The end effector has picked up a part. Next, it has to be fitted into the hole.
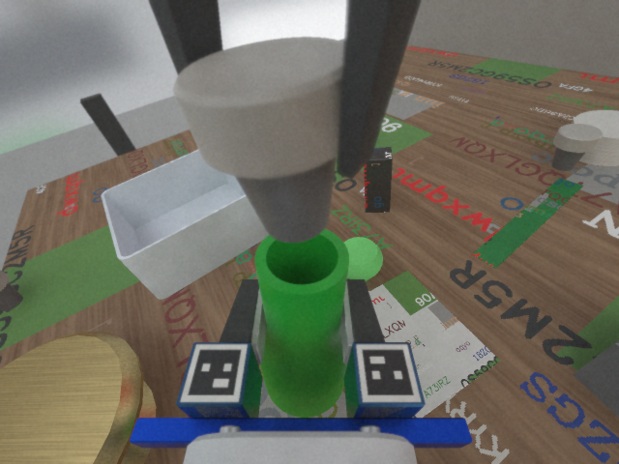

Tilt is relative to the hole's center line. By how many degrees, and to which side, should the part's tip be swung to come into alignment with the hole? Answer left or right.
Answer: 6.9 degrees, left

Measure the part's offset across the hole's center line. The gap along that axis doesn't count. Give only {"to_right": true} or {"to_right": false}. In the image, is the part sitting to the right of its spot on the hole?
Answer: {"to_right": false}

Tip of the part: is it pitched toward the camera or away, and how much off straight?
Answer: Away, 3.0°

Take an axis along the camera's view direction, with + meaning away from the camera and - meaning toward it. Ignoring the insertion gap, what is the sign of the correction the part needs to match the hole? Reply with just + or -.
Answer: +

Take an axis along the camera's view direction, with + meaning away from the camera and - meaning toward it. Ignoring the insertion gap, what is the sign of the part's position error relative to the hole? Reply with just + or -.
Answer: -
